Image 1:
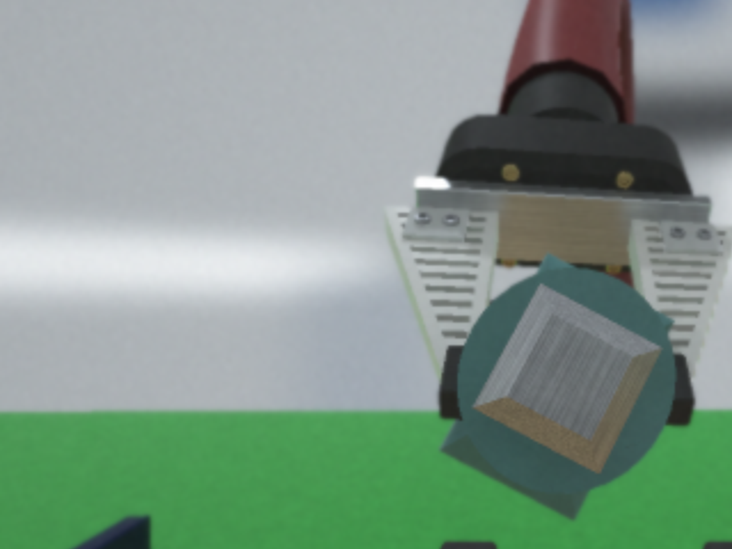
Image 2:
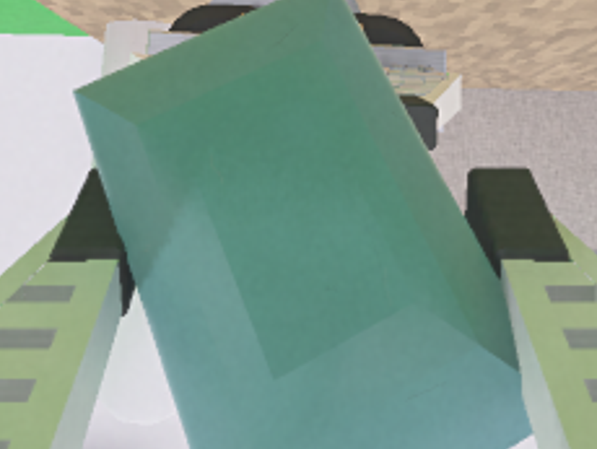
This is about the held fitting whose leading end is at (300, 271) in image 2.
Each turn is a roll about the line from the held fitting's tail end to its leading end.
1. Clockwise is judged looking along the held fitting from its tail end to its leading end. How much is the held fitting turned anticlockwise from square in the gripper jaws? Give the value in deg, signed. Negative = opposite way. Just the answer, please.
+26
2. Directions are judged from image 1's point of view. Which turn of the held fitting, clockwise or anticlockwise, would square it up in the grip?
Anticlockwise
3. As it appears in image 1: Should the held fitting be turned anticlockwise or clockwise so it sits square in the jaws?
Anticlockwise
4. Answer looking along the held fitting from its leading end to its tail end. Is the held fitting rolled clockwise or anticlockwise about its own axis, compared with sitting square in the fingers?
Clockwise
